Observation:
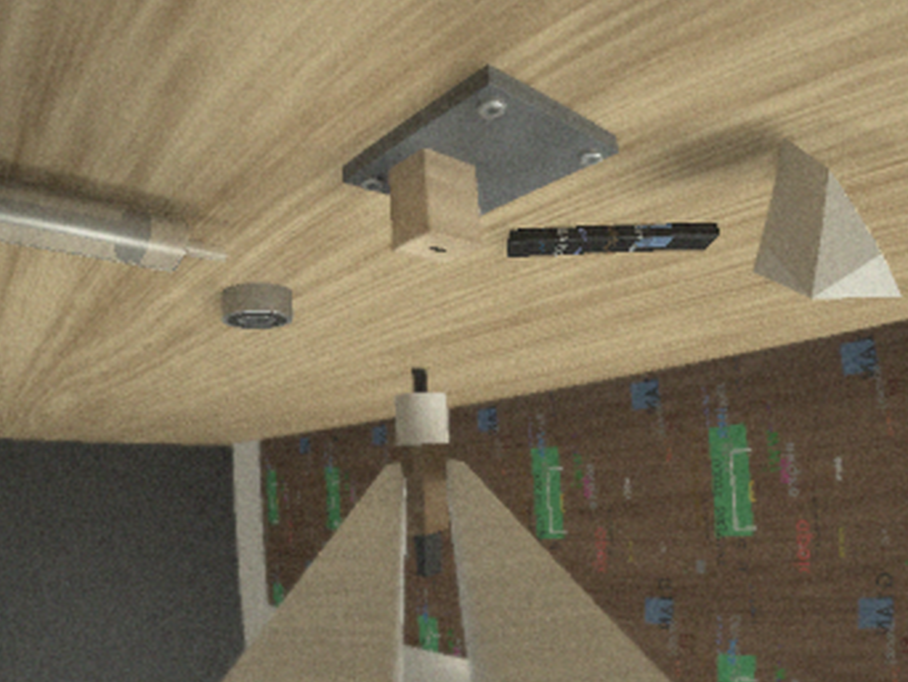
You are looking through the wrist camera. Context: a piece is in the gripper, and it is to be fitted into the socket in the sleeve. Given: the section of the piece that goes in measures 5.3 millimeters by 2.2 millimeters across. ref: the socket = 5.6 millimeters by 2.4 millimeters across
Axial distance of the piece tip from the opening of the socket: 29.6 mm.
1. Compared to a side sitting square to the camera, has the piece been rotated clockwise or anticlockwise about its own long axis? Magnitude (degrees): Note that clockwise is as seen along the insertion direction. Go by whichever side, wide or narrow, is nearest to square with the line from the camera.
Can't tell exactly from this view: probably between 1° anticlockwise and 53° anticlockwise. I'd look again from closer, or from another side.

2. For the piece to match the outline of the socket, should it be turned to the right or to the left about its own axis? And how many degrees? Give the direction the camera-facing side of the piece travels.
Can't tell exactly from this view: probably between 45° left and 7° right. I'd look again from closer, or from another side.

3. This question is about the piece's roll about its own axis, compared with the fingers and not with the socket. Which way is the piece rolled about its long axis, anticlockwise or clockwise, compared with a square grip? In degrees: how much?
Can't tell exactly from this view: probably between 9° clockwise and 43° anticlockwise. A closer look or another angle would help.

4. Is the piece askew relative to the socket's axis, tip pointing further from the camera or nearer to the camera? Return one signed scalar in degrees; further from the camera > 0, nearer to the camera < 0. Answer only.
-2

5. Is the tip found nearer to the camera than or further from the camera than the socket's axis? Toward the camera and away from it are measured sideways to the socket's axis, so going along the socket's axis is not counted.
nearer

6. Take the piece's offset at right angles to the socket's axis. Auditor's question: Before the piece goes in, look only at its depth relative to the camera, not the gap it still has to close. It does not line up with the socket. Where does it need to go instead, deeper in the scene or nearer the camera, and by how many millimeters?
Deeper in the scene, 5 mm

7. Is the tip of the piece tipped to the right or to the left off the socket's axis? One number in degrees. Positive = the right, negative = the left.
0

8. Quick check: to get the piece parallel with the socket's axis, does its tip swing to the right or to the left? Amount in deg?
0°
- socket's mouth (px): (437,249)
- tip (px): (419,368)
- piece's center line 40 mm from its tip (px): (428,547)
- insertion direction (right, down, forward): [-0.06, -0.98, 0.17]
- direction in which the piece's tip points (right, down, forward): [-0.05, -0.99, 0.13]
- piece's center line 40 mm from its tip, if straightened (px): (429,548)
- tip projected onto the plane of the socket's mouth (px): (412,244)
